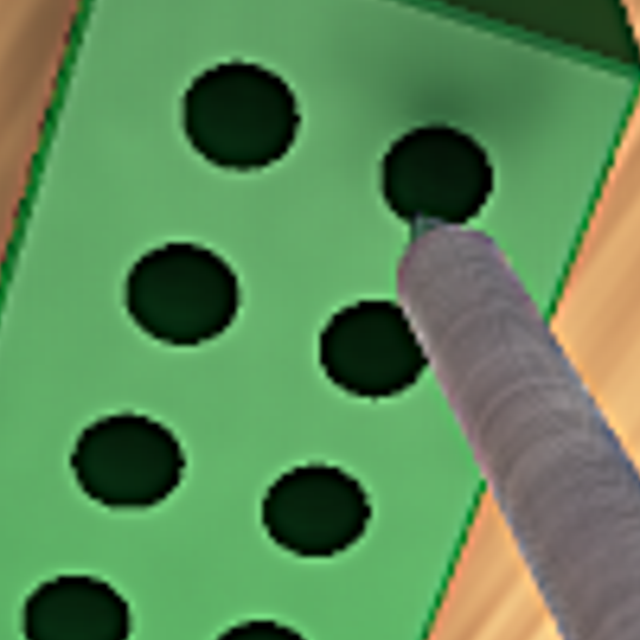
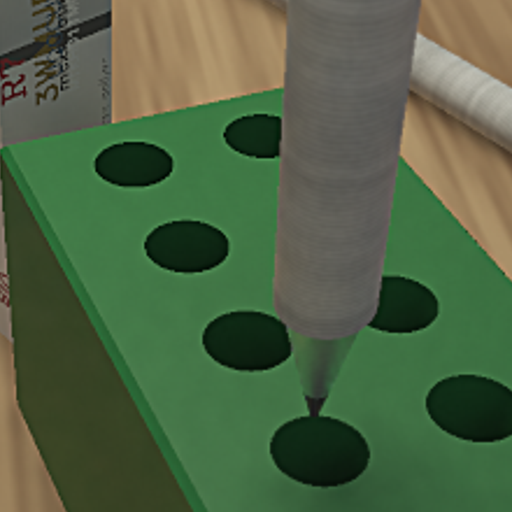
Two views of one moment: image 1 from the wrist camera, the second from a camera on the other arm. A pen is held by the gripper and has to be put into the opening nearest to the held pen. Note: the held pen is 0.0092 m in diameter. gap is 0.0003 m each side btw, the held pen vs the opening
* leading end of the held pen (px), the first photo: [417, 216]
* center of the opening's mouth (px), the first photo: [436, 178]
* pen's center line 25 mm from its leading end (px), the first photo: [472, 315]
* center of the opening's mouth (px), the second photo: [319, 450]
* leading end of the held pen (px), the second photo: [314, 413]
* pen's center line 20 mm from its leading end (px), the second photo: [327, 273]
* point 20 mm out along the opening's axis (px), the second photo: [344, 292]
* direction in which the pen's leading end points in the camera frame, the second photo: [0.08, 0.57, 0.82]
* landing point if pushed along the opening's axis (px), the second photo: [312, 427]
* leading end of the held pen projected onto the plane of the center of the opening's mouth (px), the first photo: [417, 208]
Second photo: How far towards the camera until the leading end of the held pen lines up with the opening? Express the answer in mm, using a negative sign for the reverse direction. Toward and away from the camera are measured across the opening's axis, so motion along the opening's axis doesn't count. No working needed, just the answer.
3
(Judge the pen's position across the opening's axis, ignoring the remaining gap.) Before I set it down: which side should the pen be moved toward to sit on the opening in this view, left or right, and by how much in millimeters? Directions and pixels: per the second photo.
Right, 1 millimeter
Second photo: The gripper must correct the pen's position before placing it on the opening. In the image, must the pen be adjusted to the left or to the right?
To the right
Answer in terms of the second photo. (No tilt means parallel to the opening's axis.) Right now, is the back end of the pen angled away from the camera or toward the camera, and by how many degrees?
Toward the camera, 8 degrees
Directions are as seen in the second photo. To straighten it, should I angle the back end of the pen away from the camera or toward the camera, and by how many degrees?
Away from the camera, 8 degrees
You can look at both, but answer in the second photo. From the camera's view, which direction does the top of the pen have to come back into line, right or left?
Right
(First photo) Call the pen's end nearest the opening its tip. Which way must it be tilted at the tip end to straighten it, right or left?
right
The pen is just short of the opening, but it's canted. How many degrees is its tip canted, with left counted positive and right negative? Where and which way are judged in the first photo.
+8°
